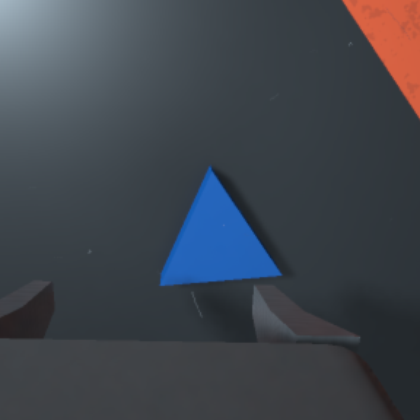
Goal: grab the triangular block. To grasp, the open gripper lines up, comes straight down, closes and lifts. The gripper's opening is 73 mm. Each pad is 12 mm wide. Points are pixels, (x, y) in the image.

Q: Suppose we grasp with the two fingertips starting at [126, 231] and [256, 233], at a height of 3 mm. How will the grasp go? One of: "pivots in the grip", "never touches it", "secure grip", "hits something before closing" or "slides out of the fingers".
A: hits something before closing
